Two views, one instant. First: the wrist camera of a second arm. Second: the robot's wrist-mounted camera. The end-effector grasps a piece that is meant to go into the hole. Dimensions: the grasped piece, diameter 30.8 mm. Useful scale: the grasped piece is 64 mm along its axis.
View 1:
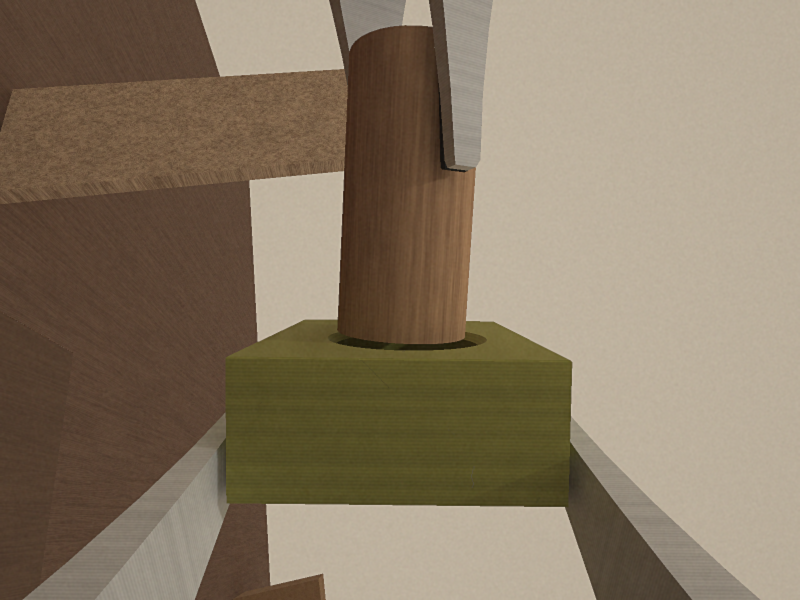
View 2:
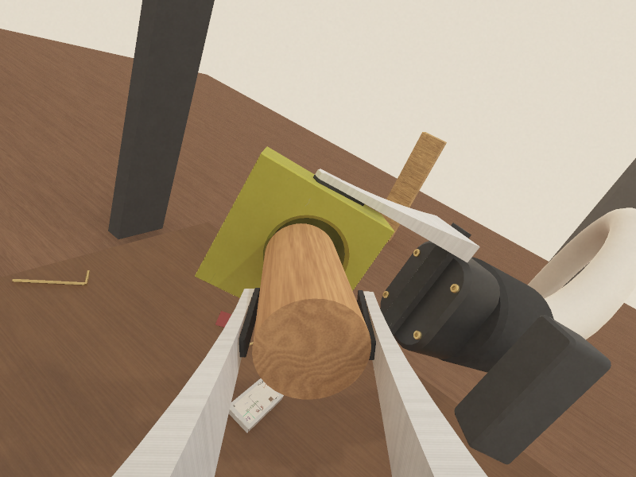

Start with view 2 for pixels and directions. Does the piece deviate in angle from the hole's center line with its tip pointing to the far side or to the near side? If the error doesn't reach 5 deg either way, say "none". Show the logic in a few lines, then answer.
If it were straight, the piece would be seen about 24° from end-on
It's seen about 23° from end-on
Its tail end leans 24 - 23 = 1° to the near side, so its tip points to the far side
Answer: none
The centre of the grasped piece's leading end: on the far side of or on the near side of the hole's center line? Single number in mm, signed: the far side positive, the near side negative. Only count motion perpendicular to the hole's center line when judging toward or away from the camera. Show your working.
View 2: tip at [300, 257], hole at [306, 256]
View 1: tip at [401, 331], hole at [406, 336]
Let g be the gap along the axis, d the offset away from view 2's camera, and s the offset to the right in view 2
s ≈ -2.5 mm
In view 2 it looks 0.4 mm out along the axis: 0.4 g + 0.92 d + 0.02 s = 0.4
In view 1 it looks 1.2 mm out along the axis: 0.99 g - 0.08 d - 0.12 s = 1.2
Solving: g = 0.9 mm, d = 0.1 mm
Answer: 0.1
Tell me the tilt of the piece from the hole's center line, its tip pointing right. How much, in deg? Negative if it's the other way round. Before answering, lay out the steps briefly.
Tip at [300, 257]
50 mm back along its center line: [308, 322]
If it were straight, that would be at [300, 325]
The difference has a component of 8.0 px right
At about 3.38 px/mm, that's 8.0 / 3.38 = 2.4 mm
Its tail end leans asin(2.4 / 50) = 3° that way, so its tip points left
Answer: -3
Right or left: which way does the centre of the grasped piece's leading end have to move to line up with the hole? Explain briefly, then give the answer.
Tip at [300, 257], hole at [306, 256]
Gap along the axis ≈ 0.9 mm
Pushed straight in, it lands at [300, 256]
Its miss has a component of 5.8 px left
Scale that way ≈ 2.31 px/mm
Offset = 5.8 / 2.31 = 2.5 mm
Answer: Right
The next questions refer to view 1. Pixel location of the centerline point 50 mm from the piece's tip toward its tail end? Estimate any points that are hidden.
[412, 121]
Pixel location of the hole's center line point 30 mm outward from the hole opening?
[408, 210]
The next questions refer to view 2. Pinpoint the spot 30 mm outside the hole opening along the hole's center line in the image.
[307, 290]
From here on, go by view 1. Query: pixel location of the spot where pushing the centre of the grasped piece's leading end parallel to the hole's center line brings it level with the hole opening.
[401, 335]
